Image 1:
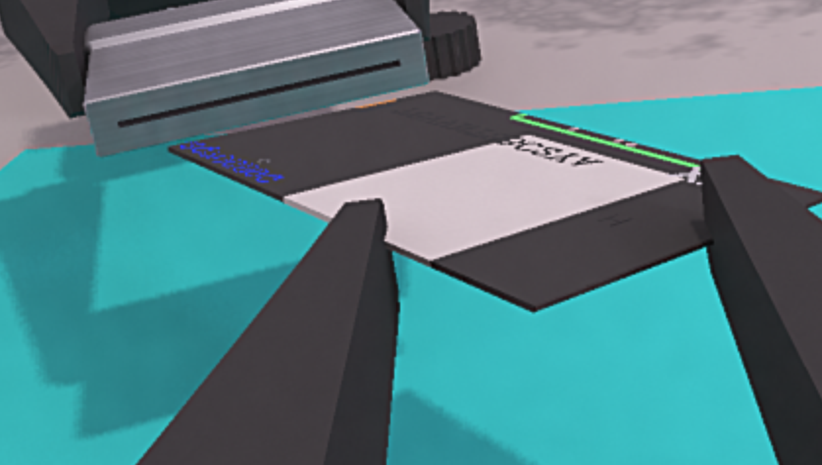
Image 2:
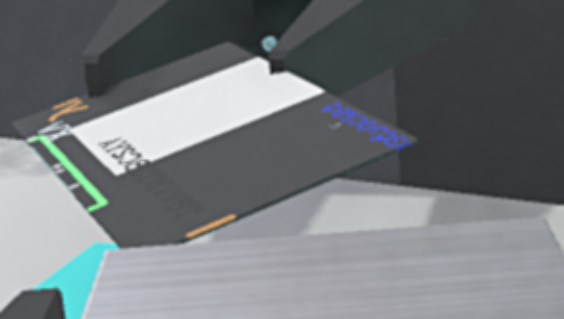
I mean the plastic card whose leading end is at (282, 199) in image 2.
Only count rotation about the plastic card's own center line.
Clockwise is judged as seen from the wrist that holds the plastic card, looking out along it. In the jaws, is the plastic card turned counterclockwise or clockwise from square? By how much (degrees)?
clockwise, 8°
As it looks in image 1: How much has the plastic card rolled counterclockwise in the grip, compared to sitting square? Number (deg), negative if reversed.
-8
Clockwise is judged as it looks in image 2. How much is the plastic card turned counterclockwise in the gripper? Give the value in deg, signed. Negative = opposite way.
8
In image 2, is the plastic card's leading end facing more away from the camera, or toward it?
toward
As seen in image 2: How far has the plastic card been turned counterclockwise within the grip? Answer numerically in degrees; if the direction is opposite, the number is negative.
8
